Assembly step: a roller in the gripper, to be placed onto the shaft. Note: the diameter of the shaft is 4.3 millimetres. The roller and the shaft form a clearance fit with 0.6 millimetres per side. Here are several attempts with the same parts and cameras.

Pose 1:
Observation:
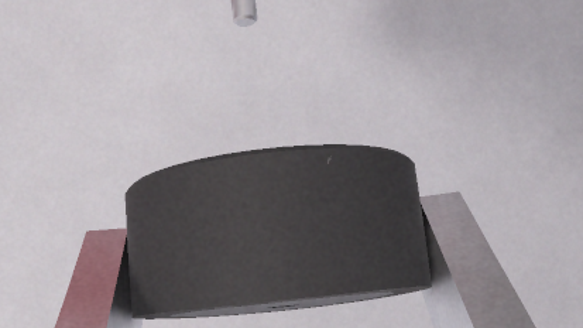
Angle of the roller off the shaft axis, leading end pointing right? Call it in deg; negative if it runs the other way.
0
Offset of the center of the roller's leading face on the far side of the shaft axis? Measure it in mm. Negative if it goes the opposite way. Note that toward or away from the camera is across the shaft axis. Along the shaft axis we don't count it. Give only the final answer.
0.8
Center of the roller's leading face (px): (270, 182)
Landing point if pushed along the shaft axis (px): (252, 23)

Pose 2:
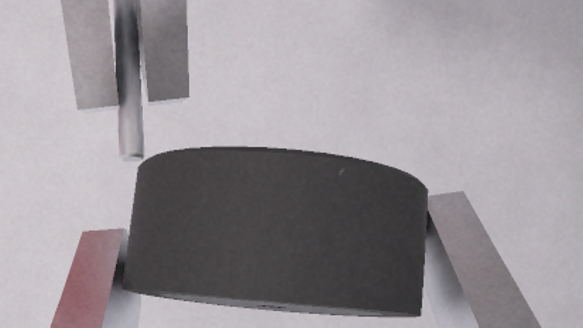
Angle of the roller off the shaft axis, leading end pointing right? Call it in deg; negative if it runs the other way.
11
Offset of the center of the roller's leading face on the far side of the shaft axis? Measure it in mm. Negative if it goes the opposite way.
-3.1
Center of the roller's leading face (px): (282, 182)
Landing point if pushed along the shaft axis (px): (278, 142)

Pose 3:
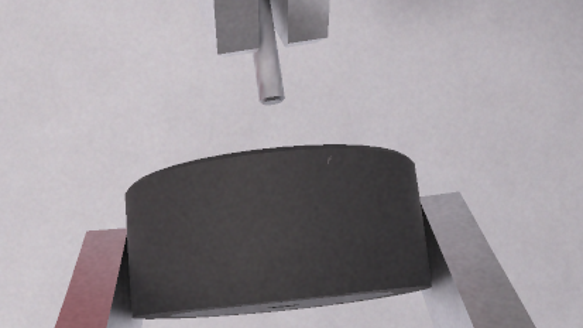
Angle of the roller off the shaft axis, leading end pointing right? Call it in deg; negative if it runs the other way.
2
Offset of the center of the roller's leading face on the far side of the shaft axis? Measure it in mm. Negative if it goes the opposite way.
-0.5
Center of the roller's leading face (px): (270, 182)
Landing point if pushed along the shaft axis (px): (259, 103)

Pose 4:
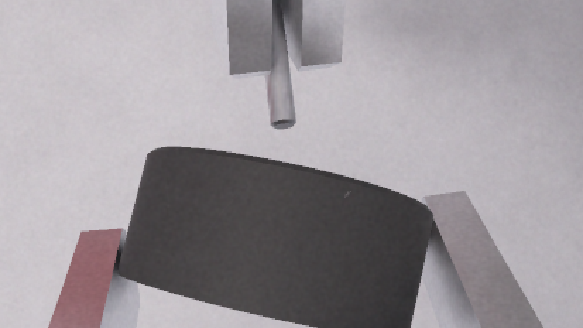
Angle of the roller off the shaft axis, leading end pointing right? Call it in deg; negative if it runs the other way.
19
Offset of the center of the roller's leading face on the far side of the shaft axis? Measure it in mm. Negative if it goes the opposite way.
0.4
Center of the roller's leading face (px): (290, 185)
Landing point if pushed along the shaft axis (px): (284, 127)

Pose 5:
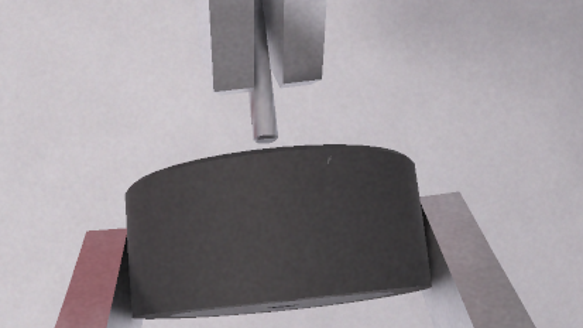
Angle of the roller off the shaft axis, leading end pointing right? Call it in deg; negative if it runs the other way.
0
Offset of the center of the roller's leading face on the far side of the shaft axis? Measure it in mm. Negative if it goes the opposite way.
-4.1
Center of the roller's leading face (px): (270, 182)
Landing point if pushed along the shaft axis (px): (265, 134)

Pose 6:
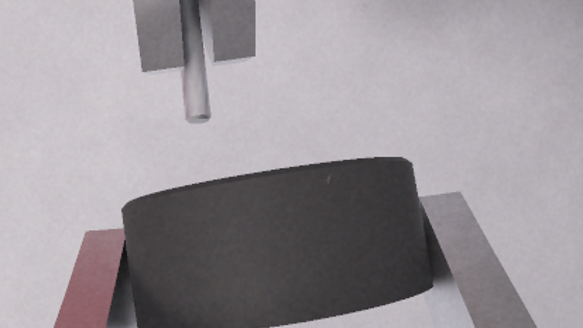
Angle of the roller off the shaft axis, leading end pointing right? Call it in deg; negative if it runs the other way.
-2
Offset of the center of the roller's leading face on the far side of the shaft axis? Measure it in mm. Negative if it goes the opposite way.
-0.8
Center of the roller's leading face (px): (266, 185)
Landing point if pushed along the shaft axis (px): (257, 113)

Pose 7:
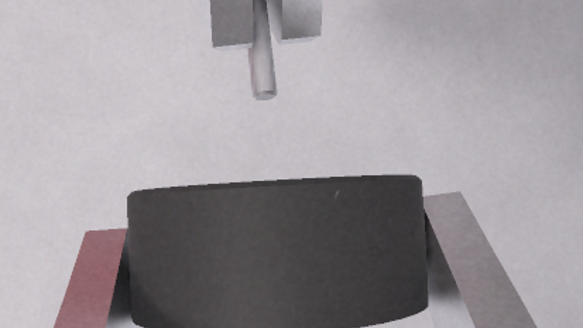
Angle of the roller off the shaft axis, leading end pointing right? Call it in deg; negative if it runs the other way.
3
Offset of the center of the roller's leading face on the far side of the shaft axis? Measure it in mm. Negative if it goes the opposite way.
-2.8
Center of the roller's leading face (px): (274, 186)
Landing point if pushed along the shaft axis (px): (264, 92)

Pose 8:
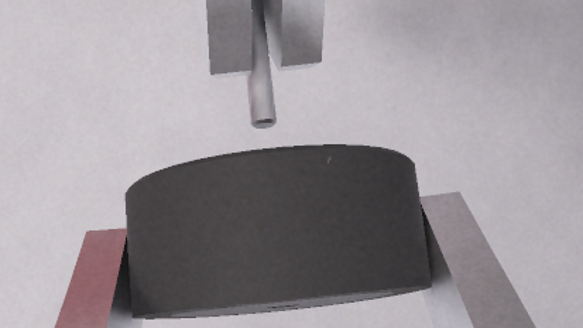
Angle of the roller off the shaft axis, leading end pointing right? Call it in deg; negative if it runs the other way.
0
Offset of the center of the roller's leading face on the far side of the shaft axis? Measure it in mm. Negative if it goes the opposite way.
0.0
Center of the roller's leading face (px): (270, 182)
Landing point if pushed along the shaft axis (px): (264, 125)
